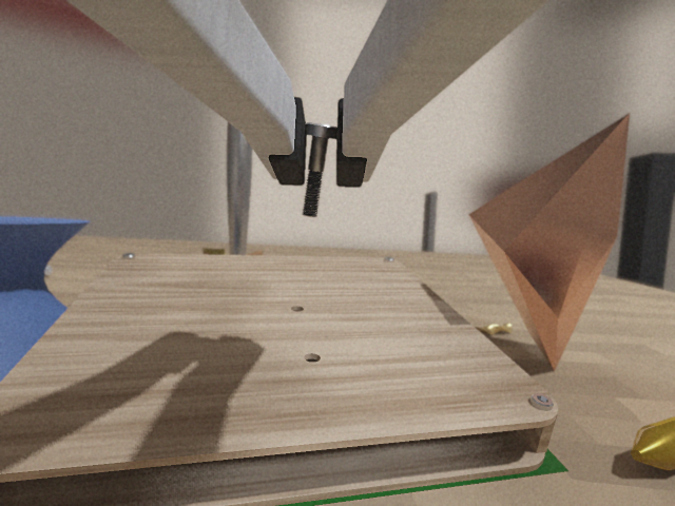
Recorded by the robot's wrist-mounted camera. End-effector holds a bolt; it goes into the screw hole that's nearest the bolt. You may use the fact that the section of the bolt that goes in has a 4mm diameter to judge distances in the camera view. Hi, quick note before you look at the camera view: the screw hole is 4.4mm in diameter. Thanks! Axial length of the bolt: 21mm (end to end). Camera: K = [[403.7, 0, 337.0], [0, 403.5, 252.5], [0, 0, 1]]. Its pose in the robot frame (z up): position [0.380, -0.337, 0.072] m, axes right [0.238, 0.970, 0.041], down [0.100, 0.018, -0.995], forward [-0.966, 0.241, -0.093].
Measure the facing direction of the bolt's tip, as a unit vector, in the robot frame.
[-0.19, -0.07, -0.98]
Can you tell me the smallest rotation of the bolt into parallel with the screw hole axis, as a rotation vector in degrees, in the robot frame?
[4, 1, -1]
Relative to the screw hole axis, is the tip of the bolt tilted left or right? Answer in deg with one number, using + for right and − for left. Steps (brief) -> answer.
Tip at [309, 215]
20 mm back along its center line: [321, 129]
If it were straight, that would be at [315, 128]
The difference has a component of 5.9 px right
At about 4.45 px/mm, that's 5.9 / 4.45 = 1.3 mm
Its back end leans asin(1.3 / 20) = 4° that way, so its tip points left
=> -4
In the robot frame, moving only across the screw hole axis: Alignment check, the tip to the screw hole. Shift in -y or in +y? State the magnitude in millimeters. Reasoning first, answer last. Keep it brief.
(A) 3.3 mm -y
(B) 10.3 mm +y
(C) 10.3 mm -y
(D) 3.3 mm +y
Move right ≈ 3.4 mm, along [0.19, 0.98, -0.04]
Move away from the camera ≈ 0.0 mm, along [-0.96, 0.19, 0.20]
y: 3.4 × 0.98 + 0.0 × 0.19 = 3.3 mm
=> D
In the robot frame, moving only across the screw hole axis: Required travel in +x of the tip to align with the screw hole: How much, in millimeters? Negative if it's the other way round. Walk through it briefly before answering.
Move right ≈ 3.4 mm, along [0.19, 0.98, -0.04]
Move away from the camera ≈ 0.0 mm, along [-0.96, 0.19, 0.20]
x: 3.4 × 0.19 + 0.0 × -0.96 = 0.6 mm
=> 0.6
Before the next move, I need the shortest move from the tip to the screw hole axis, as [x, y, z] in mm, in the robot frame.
[0.6, 3.3, -0.1]
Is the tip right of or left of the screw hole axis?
left
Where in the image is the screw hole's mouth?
[312, 357]
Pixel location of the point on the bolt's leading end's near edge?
[309, 217]
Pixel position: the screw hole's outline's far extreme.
[312, 353]
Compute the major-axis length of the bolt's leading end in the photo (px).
17 px
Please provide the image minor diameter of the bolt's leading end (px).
3 px
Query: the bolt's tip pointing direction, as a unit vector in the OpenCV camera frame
[-0.15, 0.95, 0.26]
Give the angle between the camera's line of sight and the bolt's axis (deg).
79°
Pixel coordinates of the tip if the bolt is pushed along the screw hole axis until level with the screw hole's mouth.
[299, 356]
